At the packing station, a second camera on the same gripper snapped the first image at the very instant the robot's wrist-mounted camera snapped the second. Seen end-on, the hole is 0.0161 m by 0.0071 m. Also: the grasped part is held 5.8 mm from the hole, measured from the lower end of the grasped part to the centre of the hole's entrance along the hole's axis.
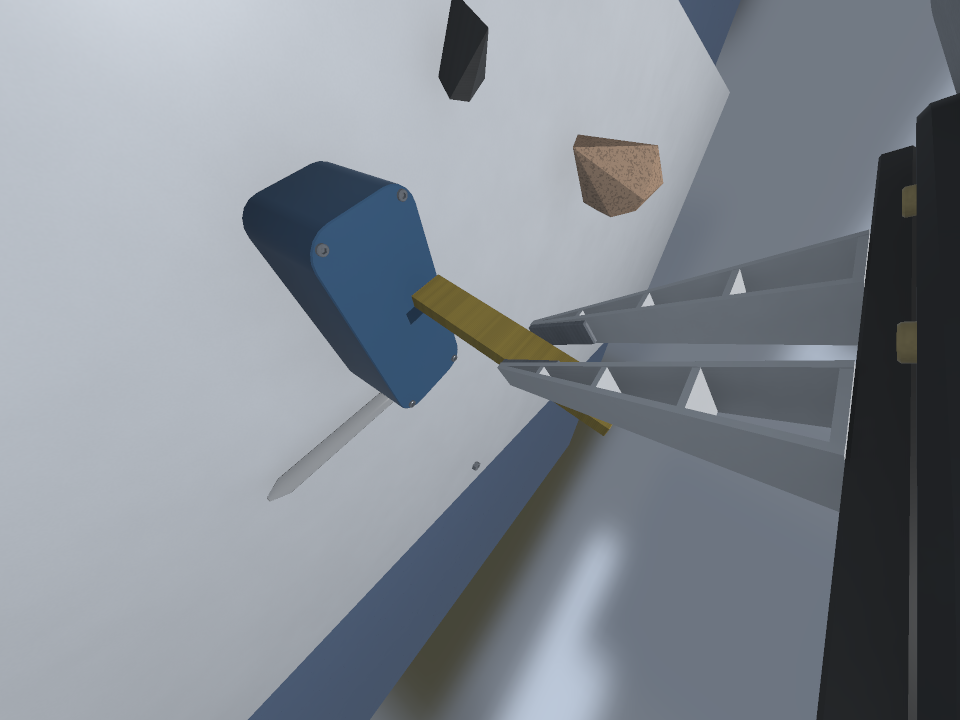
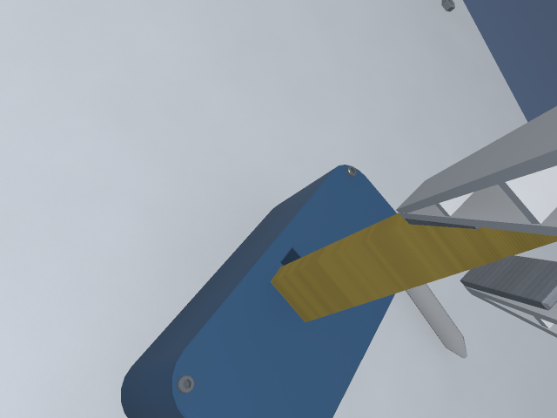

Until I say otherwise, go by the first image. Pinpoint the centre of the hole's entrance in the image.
(421, 308)
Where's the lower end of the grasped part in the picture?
(426, 290)
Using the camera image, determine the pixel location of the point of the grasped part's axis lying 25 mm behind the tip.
(471, 319)
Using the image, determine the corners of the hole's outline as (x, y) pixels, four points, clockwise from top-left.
(406, 314), (431, 291), (435, 303), (411, 325)
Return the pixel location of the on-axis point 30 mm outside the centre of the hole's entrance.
(473, 335)
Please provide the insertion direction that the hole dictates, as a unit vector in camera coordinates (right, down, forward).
[-0.81, -0.42, 0.42]
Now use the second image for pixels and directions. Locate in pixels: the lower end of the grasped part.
(292, 294)
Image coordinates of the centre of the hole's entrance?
(304, 273)
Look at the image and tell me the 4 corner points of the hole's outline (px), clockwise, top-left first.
(293, 247), (326, 284), (316, 300), (281, 262)
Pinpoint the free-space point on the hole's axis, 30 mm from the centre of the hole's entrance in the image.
(373, 245)
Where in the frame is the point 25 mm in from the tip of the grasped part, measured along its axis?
(360, 268)
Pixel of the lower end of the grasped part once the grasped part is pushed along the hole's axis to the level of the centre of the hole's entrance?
(280, 299)
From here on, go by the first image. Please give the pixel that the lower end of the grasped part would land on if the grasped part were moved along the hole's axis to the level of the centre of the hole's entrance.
(416, 285)
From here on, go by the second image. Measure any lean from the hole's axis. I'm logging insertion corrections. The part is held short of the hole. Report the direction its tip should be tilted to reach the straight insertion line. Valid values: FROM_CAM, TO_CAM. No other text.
FROM_CAM
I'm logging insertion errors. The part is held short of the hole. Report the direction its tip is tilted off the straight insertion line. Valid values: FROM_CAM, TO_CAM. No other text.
TO_CAM
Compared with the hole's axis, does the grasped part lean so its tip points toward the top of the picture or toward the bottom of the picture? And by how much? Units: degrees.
0°
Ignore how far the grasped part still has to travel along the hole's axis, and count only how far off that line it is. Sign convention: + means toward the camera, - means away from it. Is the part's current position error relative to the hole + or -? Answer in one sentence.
The error is +.
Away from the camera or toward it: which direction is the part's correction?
Away from the camera.
